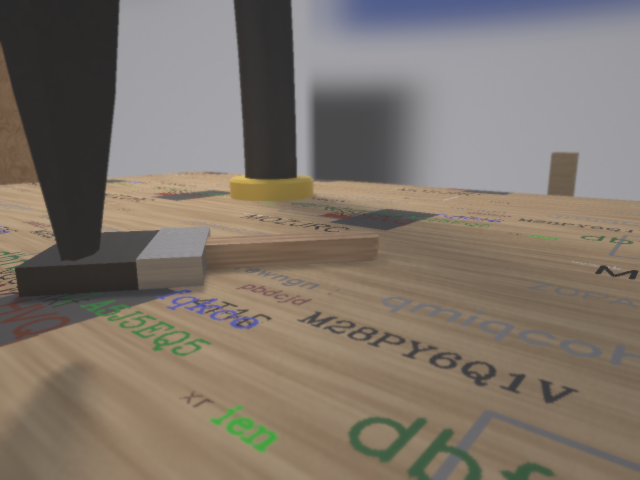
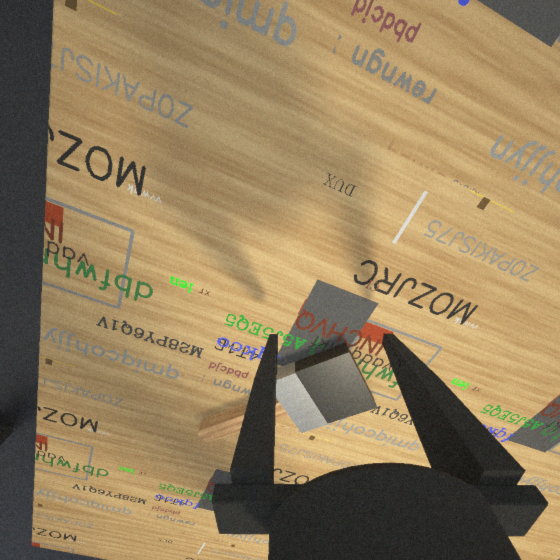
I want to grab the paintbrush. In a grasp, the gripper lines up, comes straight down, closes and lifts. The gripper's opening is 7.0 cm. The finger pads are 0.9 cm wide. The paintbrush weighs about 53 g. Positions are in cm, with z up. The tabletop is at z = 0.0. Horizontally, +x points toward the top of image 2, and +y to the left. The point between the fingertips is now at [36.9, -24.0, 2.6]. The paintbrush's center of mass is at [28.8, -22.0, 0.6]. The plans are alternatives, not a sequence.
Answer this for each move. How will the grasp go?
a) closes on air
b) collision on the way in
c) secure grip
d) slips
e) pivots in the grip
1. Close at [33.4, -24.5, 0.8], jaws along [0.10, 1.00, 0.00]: d
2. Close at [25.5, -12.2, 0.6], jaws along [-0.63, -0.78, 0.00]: d
